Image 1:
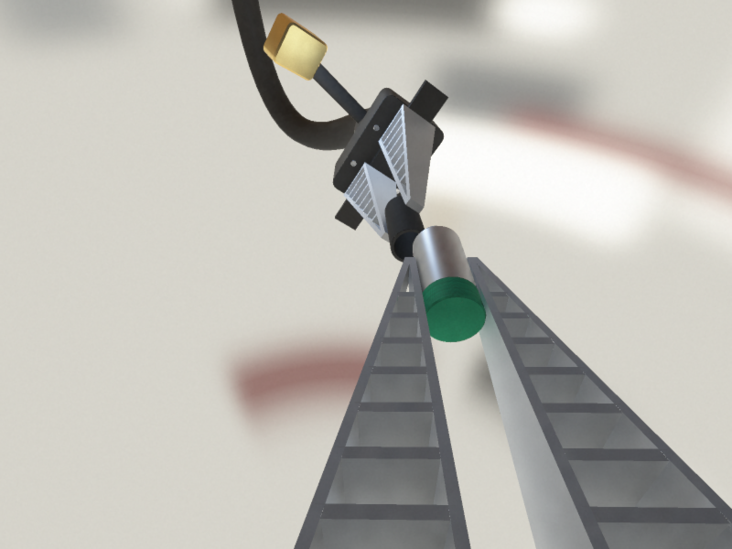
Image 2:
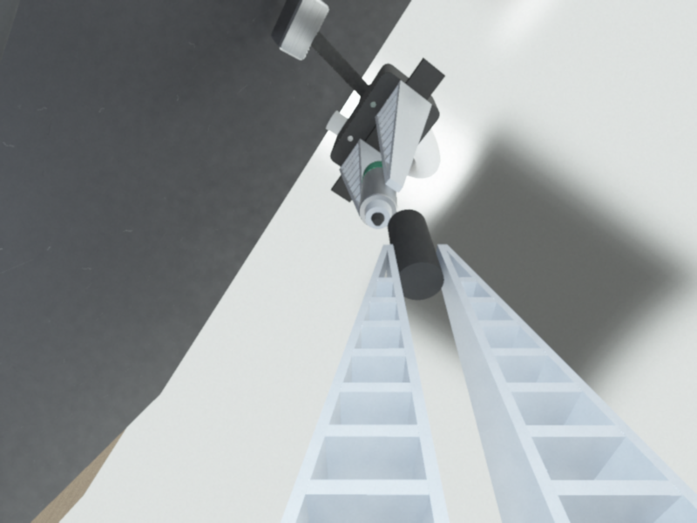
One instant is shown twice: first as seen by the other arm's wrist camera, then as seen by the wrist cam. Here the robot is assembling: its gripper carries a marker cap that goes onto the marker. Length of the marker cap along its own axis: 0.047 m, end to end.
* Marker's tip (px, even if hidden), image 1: (433, 233)
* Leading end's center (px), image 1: (409, 246)
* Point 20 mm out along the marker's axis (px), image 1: (428, 214)
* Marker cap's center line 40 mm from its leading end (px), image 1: (402, 215)
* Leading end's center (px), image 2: (406, 226)
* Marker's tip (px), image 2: (377, 222)
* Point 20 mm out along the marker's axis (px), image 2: (376, 242)
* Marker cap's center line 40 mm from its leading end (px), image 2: (417, 272)
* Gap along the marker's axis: 6.4 mm
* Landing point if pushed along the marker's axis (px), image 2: (406, 220)
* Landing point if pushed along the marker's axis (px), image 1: (410, 253)
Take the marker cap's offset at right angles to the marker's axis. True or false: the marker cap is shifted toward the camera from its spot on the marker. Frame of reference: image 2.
True
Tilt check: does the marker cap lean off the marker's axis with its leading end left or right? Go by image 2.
Left
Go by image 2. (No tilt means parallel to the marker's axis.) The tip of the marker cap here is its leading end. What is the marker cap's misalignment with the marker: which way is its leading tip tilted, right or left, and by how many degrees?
Left, 4 degrees
